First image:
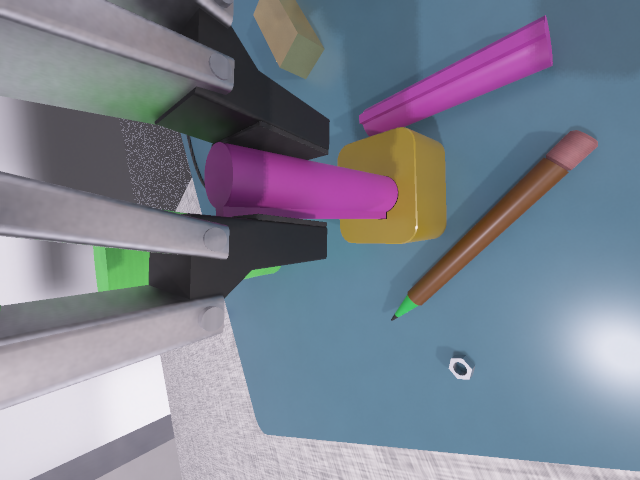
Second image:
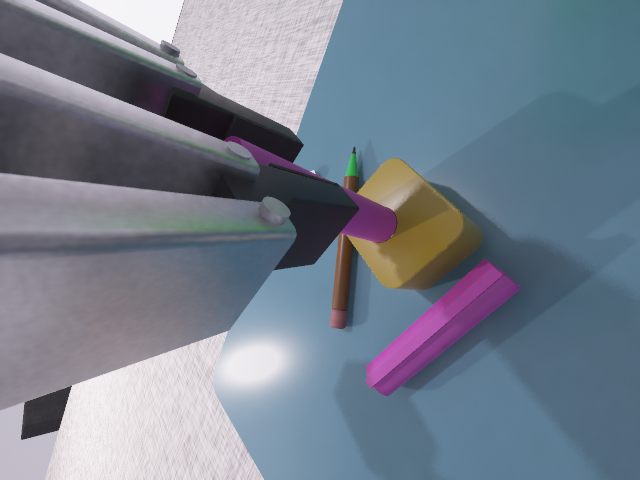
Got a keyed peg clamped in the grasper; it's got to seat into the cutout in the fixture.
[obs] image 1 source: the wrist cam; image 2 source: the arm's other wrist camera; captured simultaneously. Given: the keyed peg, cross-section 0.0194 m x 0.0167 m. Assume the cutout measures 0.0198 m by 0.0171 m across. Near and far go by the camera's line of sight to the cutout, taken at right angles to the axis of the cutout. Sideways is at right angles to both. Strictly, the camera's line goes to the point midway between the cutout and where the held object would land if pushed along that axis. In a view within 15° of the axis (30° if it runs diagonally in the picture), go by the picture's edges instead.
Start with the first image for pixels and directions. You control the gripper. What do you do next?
It's lined up and straight, so slide it straight in.
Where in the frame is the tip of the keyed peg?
[381, 194]
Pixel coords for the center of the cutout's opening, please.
[381, 194]
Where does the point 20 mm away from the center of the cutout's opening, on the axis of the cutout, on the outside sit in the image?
[354, 192]
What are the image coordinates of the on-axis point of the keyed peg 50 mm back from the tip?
[297, 185]
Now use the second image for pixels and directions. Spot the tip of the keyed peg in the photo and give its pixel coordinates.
[379, 224]
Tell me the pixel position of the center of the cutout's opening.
[379, 224]
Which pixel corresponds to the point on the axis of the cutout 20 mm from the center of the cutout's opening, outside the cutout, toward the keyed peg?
[355, 214]
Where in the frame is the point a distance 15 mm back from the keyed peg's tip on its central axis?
[361, 218]
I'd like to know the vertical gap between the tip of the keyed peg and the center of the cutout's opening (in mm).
0 mm
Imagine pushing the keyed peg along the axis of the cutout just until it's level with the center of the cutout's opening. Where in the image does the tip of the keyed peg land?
[380, 224]
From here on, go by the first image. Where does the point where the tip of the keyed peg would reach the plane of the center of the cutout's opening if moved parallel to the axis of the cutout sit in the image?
[381, 194]
